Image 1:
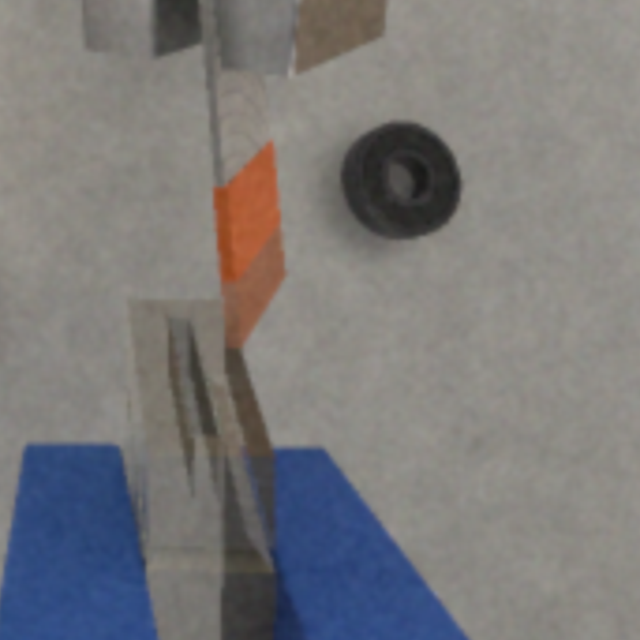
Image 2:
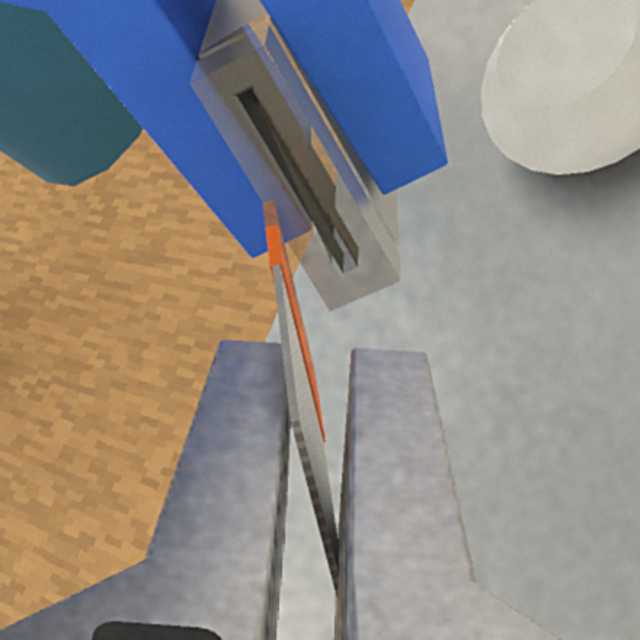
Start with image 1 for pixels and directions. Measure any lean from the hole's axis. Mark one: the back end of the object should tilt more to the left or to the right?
right

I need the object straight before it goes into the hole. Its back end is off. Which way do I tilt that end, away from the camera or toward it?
Toward the camera.

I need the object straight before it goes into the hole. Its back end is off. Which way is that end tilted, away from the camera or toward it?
Away from the camera.

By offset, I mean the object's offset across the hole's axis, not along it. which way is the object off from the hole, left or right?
right

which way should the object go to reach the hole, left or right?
left

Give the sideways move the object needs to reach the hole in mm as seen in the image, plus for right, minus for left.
-4.4 mm

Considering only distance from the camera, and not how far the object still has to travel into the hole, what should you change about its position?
Move it closer to the camera
